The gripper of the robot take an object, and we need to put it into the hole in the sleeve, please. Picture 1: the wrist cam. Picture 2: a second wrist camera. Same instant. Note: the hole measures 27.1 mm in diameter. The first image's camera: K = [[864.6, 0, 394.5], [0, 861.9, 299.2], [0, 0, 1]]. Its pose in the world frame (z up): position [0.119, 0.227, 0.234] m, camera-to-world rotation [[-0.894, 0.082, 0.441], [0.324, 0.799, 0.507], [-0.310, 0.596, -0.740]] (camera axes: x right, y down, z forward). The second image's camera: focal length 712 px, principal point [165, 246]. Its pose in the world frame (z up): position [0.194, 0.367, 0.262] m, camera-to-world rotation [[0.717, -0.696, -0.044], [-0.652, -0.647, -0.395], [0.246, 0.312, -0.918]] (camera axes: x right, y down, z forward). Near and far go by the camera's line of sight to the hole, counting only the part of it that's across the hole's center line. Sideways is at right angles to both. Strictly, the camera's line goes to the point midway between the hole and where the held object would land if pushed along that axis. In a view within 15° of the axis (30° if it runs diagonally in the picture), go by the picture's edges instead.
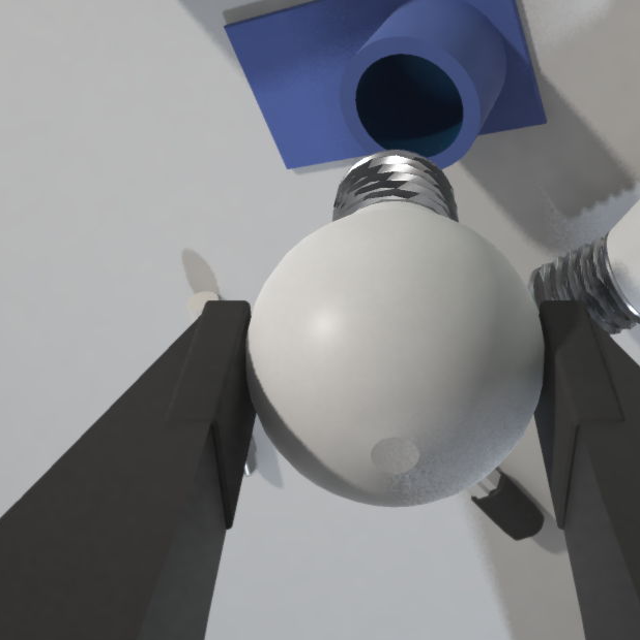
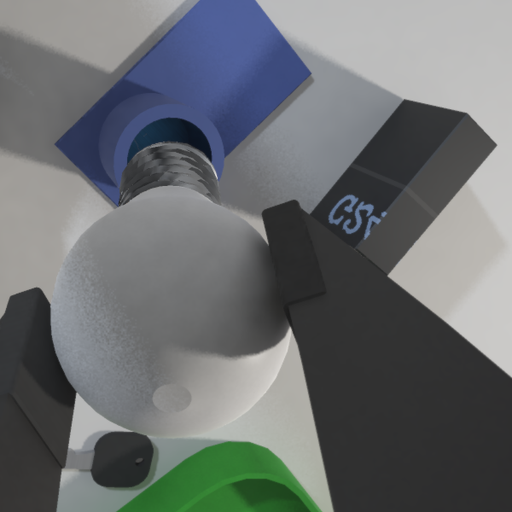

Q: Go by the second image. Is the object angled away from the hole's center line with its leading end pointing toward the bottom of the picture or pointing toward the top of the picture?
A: Up
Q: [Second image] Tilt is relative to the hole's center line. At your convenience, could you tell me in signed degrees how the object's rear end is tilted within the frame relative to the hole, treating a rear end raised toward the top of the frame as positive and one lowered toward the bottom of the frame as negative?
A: -13°
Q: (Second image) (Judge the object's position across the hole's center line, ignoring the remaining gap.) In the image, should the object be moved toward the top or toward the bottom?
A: Bottom
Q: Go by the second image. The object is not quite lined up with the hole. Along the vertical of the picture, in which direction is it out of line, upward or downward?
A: Upward
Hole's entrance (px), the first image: [408, 108]
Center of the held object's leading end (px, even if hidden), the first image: [394, 203]
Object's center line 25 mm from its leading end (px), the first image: [394, 262]
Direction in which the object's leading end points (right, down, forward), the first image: [0.00, -0.53, 0.85]
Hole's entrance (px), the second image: [170, 161]
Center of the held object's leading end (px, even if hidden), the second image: [169, 185]
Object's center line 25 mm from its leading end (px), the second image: [170, 234]
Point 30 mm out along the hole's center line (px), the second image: [198, 184]
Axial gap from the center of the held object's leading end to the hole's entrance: 34.3 mm
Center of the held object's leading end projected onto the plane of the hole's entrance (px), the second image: [141, 158]
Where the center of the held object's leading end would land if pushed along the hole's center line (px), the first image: [439, 130]
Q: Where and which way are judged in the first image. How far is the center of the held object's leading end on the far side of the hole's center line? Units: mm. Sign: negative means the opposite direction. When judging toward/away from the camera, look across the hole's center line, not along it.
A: 0.4
